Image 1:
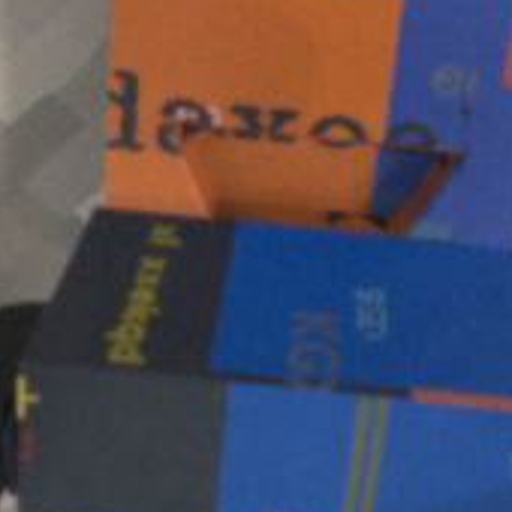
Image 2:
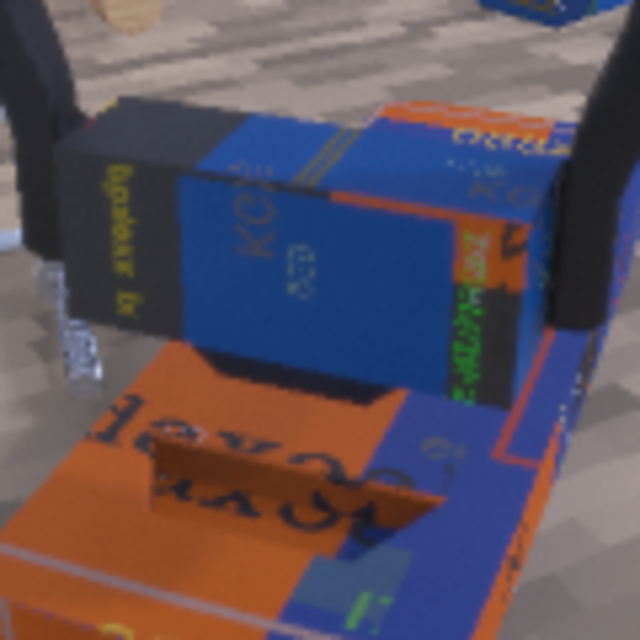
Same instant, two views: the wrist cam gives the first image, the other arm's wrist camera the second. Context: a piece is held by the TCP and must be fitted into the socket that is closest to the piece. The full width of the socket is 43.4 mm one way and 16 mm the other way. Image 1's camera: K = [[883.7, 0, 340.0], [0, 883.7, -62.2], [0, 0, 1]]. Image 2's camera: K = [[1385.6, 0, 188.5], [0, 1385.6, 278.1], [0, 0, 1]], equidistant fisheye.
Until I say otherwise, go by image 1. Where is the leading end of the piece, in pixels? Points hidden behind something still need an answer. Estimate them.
(335, 260)
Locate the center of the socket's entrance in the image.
(311, 188)
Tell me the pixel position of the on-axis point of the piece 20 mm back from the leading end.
(332, 382)
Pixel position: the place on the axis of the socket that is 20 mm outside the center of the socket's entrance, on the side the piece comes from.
(304, 276)
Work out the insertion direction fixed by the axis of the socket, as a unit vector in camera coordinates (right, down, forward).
[0.01, -0.29, 0.96]
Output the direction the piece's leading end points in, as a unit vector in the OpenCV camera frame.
[0.01, -0.29, 0.96]
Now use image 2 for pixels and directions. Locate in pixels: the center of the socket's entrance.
(270, 498)
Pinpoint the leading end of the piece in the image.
(303, 372)
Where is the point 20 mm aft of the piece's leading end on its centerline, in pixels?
(304, 233)
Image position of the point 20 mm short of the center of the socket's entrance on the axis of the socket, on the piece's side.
(269, 374)
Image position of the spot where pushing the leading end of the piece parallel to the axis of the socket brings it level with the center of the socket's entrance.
(302, 494)
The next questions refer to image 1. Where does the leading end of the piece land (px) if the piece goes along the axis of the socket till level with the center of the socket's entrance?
(337, 175)
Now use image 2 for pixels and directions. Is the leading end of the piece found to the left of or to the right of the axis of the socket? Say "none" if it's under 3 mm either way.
right
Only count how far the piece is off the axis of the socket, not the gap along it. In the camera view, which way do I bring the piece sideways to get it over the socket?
To the left
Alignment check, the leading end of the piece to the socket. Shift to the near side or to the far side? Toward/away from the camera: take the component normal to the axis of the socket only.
near side
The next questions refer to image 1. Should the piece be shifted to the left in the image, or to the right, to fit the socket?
It should be shifted to the left.
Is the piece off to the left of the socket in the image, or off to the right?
It's off to the right.
